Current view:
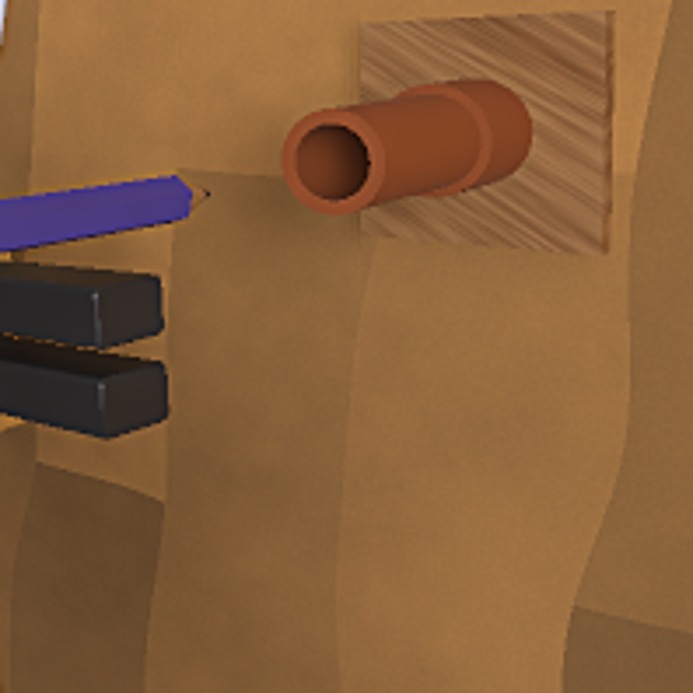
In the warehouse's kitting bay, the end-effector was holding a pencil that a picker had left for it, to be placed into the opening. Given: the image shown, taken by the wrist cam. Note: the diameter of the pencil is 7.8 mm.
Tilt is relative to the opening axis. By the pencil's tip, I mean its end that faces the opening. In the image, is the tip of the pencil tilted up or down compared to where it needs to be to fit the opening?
down
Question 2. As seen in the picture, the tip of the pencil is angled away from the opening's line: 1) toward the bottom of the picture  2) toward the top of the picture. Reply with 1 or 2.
1
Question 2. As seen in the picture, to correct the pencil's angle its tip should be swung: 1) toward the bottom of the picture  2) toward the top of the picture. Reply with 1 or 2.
2
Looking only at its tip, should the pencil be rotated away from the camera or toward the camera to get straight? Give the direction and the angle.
Away from the camera, 2°
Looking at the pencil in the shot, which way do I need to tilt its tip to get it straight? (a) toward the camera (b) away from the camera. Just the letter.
b
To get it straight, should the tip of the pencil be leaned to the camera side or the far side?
Lean it 2° to the far side.
